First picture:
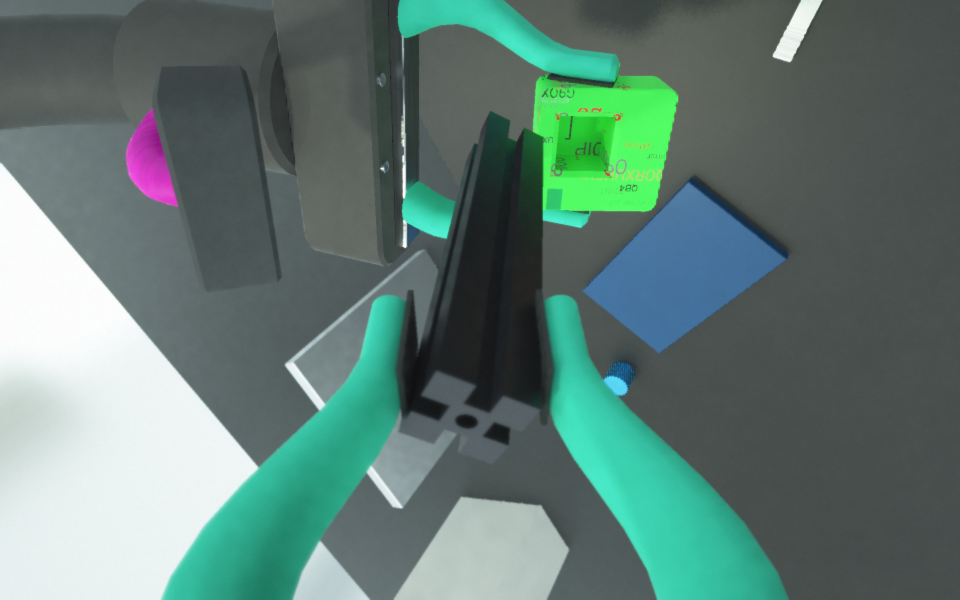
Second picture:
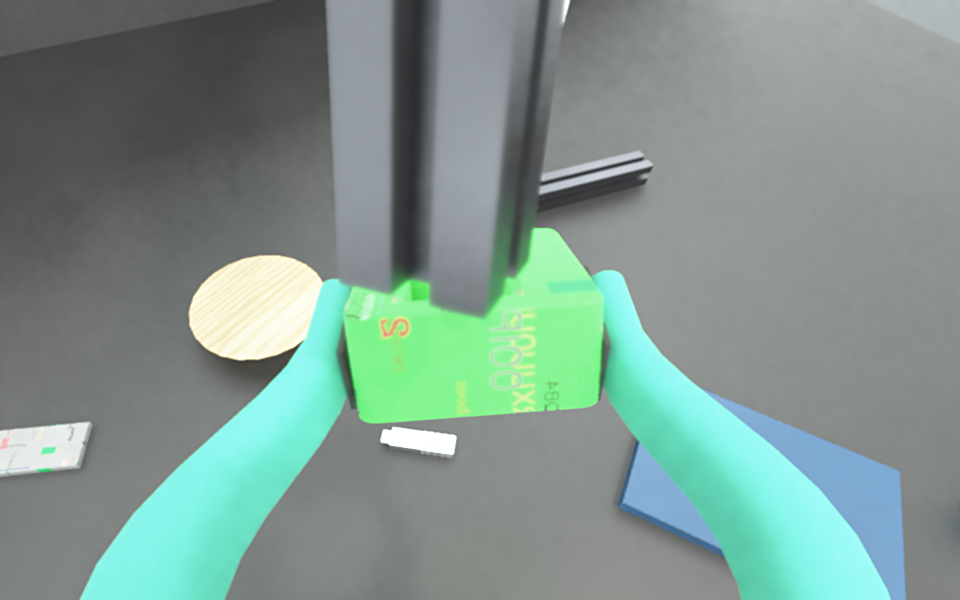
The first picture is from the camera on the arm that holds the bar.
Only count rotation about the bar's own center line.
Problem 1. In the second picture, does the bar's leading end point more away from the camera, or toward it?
Away
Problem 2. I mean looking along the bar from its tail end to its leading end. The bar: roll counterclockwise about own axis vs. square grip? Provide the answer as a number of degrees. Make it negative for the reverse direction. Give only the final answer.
-24
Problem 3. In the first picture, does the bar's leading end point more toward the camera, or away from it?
Away
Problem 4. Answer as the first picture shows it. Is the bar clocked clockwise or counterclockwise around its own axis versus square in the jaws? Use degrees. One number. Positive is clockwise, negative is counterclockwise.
24
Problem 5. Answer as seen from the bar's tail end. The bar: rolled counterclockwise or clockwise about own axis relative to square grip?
Clockwise
